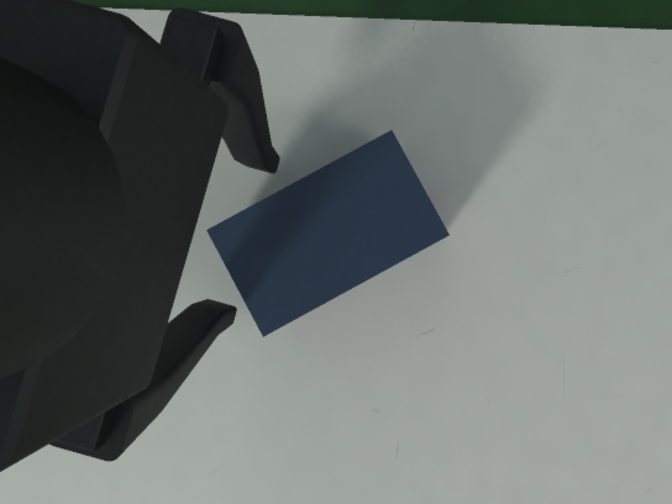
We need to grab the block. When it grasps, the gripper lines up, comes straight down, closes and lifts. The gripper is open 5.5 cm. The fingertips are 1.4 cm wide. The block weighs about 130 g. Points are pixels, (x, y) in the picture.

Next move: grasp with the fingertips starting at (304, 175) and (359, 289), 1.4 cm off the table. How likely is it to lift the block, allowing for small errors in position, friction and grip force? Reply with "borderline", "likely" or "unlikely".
likely
